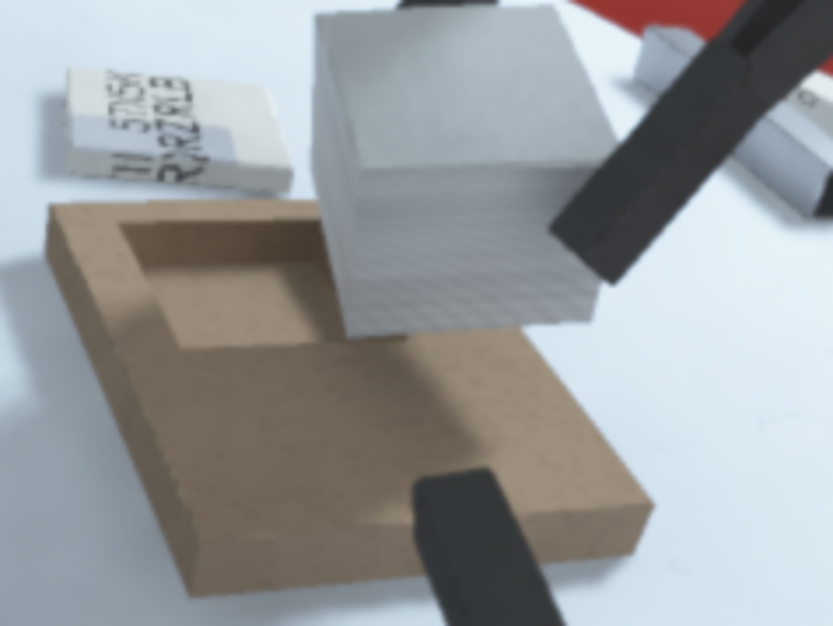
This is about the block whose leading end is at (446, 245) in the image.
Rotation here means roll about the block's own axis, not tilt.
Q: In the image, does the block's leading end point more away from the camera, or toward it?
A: Away
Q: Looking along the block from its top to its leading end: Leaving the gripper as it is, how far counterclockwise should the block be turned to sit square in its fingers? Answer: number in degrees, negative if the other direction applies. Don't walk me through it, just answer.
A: 20
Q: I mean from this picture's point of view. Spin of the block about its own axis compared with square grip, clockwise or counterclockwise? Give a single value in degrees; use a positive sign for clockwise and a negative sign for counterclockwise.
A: 20
